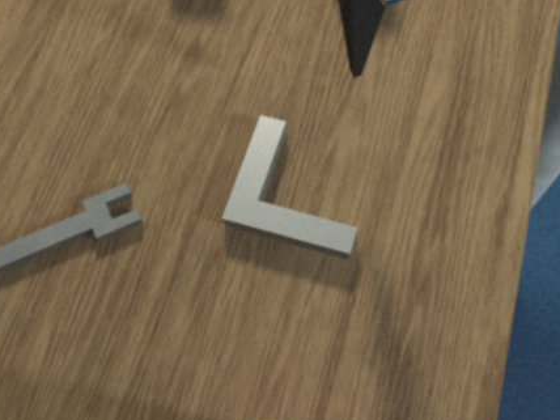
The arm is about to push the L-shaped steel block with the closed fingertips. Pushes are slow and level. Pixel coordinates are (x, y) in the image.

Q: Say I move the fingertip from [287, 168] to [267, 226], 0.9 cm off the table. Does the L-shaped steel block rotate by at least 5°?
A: No.
